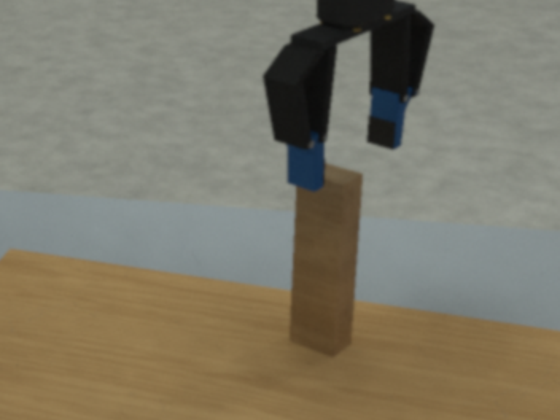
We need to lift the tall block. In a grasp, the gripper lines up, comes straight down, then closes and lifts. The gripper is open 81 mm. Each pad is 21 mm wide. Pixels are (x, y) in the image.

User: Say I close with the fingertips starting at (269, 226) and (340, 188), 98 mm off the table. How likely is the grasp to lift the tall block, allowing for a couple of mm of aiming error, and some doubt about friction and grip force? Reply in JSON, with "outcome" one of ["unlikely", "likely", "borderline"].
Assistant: {"outcome": "likely"}
